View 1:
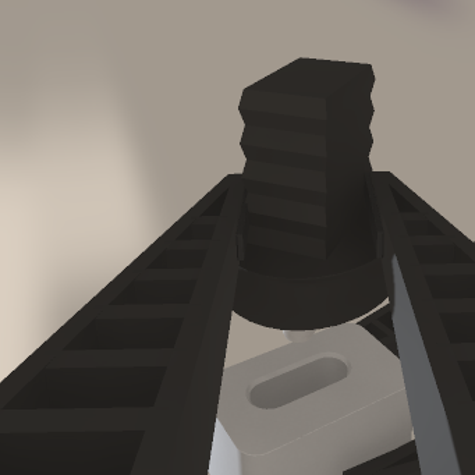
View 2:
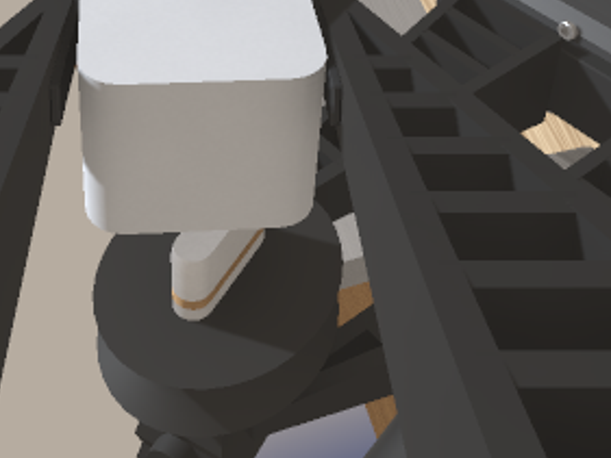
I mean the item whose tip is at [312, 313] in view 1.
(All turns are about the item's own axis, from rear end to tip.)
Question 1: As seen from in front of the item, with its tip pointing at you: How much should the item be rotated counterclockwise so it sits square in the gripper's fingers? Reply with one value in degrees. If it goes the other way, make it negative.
-23
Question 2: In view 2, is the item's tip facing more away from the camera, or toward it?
Toward
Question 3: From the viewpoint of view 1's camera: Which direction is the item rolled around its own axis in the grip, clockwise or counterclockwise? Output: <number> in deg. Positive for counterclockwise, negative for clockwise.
-23
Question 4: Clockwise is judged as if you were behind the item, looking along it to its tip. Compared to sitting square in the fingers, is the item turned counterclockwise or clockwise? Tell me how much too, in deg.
23 degrees clockwise
